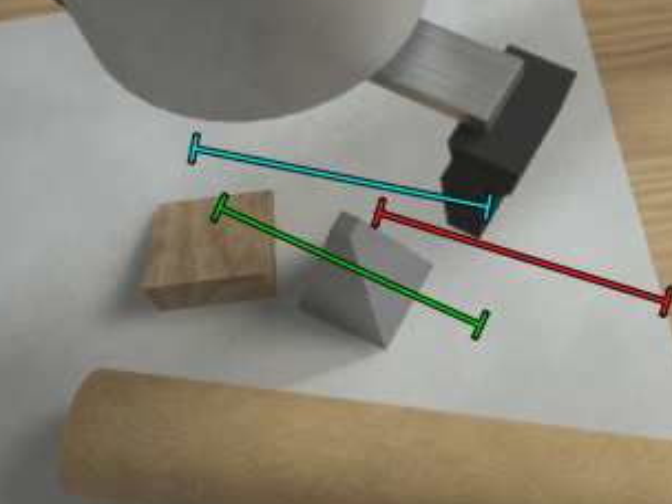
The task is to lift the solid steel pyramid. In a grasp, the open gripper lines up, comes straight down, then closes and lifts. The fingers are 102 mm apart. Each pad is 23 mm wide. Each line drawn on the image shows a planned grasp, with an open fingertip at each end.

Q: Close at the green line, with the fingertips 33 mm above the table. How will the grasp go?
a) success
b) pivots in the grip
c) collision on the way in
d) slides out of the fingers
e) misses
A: a
